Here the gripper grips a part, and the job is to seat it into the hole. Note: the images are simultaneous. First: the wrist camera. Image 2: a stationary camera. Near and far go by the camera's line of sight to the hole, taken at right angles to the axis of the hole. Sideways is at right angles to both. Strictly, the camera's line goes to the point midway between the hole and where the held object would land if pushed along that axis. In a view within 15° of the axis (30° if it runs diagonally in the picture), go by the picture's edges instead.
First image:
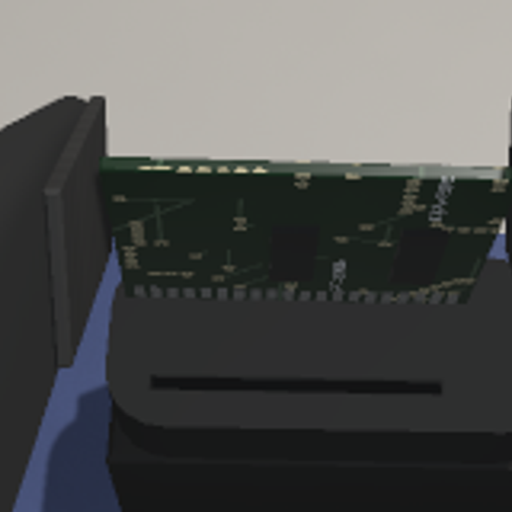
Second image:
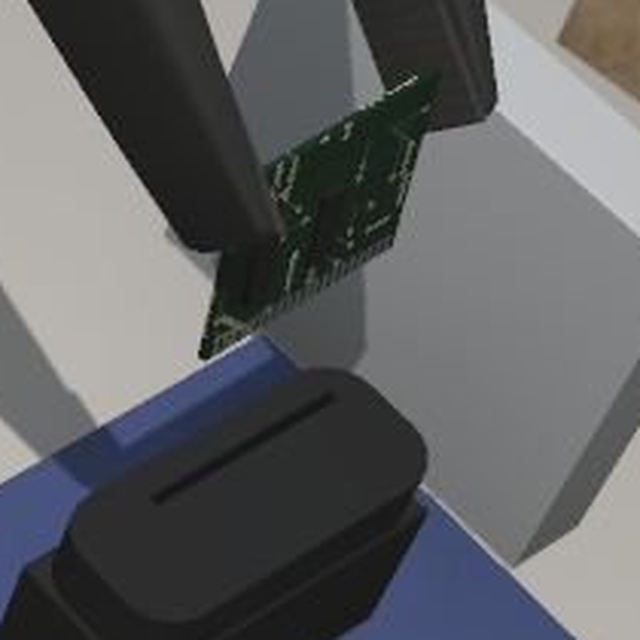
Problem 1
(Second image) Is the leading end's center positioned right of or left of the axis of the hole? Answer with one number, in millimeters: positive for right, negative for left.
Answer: -2.5
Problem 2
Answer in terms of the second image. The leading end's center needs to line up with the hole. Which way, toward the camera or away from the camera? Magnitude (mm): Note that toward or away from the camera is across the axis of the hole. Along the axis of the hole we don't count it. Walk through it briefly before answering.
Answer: The second image: leading end at (295, 301), hole at (246, 446)
The first image: leading end at (296, 294), hole at (295, 384)
Let g be the gap along the axis, d the offset away from the second image's camera, and s the offset to the right in the second image
s ≈ -2.5 mm
In the second image it looks 23.9 mm out along the axis: 0.66 g + 0.75 d = 23.9
In the first image it looks 0.0 mm across the axis (right is positive): -0.89 d - 0.46 s = 0.0
Solving: g = 34.7 mm, d = 1.3 mm
Final answer: 1.3 mm toward
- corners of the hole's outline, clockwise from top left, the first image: (150, 375), (440, 381), (441, 393), (149, 388)
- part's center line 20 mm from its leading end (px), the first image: (303, 235)
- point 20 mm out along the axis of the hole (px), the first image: (296, 325)
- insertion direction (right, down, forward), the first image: [-0.02, 0.53, 0.85]
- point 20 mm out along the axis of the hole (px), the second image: (280, 372)
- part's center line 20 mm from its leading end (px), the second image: (319, 211)
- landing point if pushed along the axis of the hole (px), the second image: (234, 434)
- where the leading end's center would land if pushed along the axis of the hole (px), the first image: (295, 403)
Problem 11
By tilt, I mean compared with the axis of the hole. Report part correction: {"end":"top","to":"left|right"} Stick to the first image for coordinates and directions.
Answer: {"end":"top","to":"left"}
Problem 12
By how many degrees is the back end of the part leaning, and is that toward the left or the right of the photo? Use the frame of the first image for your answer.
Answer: 2°, toward the right.
